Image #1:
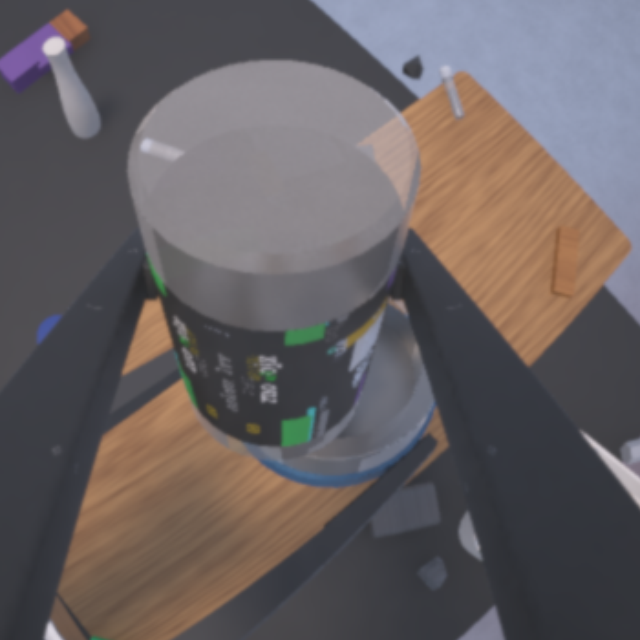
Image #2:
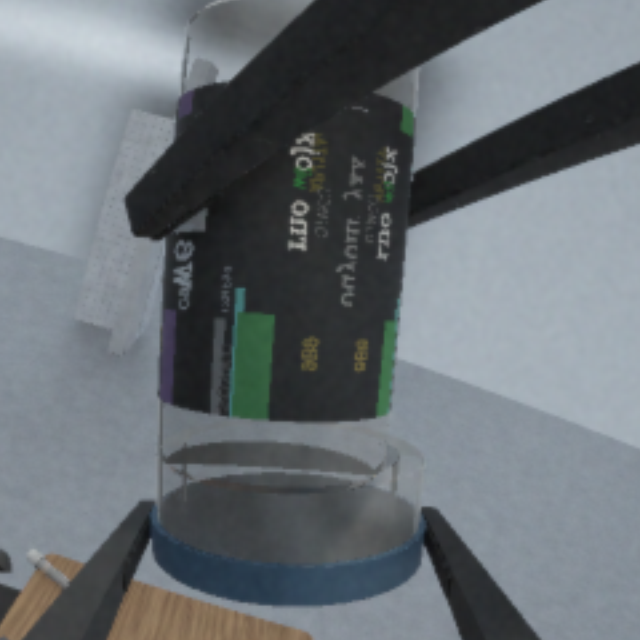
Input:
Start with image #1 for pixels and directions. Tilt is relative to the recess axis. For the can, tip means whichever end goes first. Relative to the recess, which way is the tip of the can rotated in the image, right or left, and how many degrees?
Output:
Left, 2 degrees
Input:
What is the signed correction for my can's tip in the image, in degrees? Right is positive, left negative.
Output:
2°
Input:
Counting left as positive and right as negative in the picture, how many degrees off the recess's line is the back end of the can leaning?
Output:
-2°
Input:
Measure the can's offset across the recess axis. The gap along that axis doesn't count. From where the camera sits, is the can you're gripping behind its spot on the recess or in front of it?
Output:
In front
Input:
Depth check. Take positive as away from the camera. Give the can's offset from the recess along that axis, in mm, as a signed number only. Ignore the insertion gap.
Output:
-8.8
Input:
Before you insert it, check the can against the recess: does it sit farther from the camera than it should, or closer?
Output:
Closer
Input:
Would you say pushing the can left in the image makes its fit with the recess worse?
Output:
Yes
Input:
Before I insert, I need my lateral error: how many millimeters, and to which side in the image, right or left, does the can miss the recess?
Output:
16.7 mm, left
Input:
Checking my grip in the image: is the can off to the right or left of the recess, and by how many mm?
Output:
Left, 16.7 mm
